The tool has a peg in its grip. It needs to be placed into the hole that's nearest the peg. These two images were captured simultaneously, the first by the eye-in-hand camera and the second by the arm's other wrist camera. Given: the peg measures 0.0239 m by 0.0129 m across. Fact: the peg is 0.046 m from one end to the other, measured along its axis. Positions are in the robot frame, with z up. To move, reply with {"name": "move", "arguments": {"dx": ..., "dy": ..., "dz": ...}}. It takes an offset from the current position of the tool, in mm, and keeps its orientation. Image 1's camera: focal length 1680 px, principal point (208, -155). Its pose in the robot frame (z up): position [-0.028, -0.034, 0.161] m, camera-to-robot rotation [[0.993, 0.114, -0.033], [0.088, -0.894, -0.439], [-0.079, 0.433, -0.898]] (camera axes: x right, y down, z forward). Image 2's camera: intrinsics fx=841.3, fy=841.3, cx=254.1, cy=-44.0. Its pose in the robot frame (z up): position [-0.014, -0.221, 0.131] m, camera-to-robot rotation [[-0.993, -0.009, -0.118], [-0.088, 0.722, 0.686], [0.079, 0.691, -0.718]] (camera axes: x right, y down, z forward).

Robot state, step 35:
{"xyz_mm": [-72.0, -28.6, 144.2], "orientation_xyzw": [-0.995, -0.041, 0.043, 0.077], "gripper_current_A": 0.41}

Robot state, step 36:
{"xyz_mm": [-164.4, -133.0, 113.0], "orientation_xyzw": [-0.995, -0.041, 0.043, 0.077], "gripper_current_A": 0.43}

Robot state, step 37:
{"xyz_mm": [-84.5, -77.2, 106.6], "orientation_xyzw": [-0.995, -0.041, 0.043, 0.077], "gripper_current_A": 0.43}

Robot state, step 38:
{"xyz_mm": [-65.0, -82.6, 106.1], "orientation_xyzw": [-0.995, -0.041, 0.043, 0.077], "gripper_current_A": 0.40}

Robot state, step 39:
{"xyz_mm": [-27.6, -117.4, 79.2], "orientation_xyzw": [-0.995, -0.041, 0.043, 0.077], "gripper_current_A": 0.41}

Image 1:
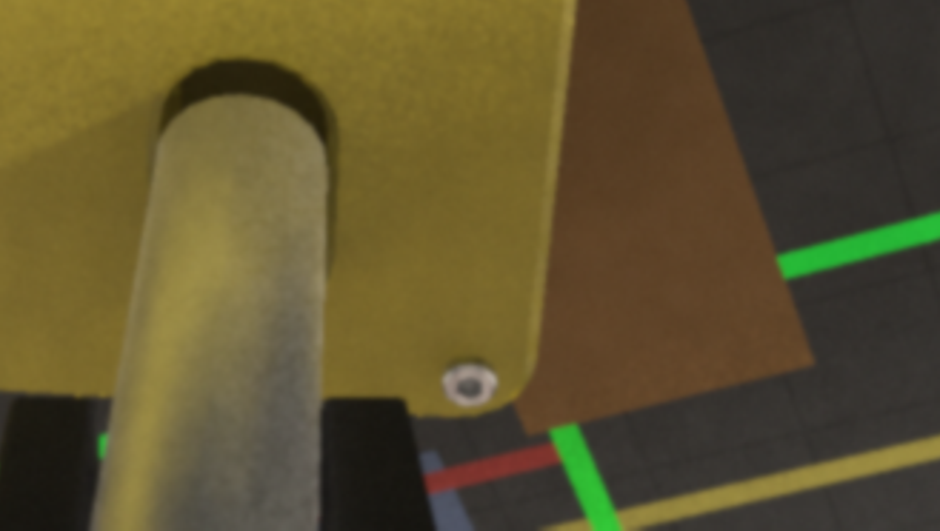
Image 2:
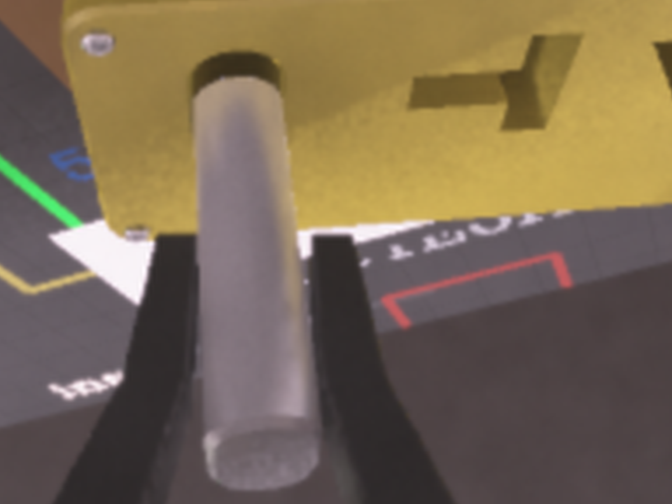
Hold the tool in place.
{"name": "move", "arguments": {"dx": 0.0, "dy": 0.0, "dz": 0.0}}
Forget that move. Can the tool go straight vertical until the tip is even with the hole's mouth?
{"name": "move", "arguments": {"dx": 0.0, "dy": 0.0, "dz": -2.9}}
